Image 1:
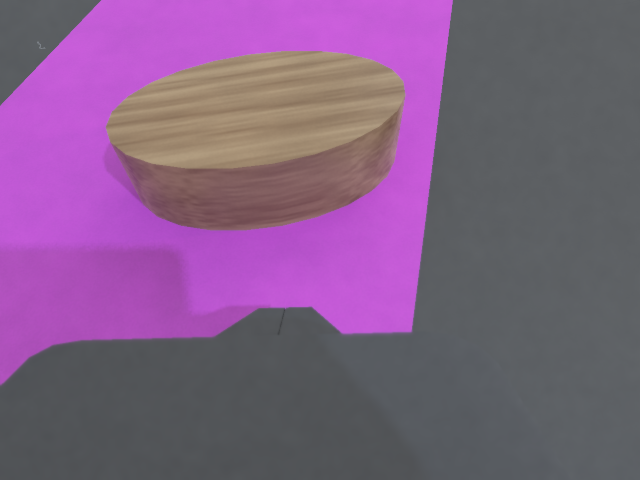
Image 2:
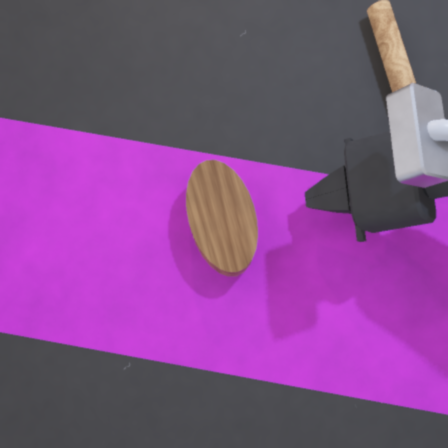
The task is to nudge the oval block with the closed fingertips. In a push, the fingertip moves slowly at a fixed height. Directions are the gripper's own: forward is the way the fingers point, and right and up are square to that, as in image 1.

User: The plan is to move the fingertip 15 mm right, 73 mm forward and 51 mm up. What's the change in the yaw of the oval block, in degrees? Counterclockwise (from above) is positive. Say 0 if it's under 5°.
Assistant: 36

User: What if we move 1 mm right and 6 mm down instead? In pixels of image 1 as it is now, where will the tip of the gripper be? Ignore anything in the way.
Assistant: [289, 335]
